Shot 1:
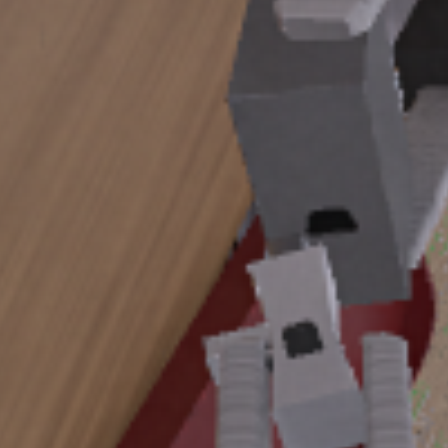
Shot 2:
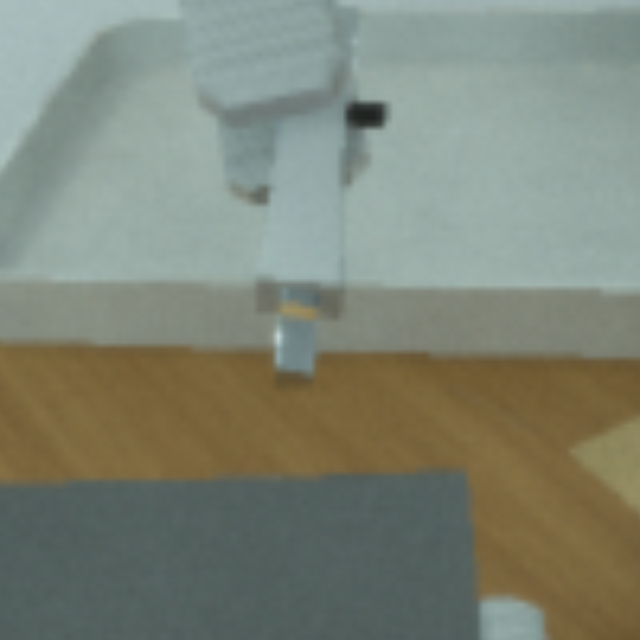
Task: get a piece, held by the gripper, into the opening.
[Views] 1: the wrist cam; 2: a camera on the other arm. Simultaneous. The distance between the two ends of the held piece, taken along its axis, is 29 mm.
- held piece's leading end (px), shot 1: (286, 246)
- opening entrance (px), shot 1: (330, 222)
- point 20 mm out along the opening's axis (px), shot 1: (318, 346)
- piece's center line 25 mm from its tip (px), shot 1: (318, 399)
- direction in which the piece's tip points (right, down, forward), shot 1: [-0.13, -0.40, 0.91]
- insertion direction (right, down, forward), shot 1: [0.07, -0.53, 0.85]
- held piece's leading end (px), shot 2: (293, 379)
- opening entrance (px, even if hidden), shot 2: (190, 523)
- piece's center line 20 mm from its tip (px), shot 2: (310, 127)
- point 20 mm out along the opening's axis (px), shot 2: (189, 275)
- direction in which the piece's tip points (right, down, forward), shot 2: [-0.07, 0.92, -0.38]
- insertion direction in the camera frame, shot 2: [0.02, 0.82, -0.58]
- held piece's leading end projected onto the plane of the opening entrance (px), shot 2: (299, 536)
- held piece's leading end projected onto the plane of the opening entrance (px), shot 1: (295, 173)
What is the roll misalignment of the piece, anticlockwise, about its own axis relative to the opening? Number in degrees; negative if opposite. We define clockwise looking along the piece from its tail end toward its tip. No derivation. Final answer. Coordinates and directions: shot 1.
2.1
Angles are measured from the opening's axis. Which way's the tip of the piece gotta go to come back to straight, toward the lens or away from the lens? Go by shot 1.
Toward
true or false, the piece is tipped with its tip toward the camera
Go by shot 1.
false
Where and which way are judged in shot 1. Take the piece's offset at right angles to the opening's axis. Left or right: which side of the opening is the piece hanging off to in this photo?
left
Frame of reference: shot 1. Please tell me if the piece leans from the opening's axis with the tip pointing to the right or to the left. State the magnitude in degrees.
left, 10.7°
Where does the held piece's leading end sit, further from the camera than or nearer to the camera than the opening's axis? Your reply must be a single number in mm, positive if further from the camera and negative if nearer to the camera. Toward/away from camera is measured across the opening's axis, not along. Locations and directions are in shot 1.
-6.4
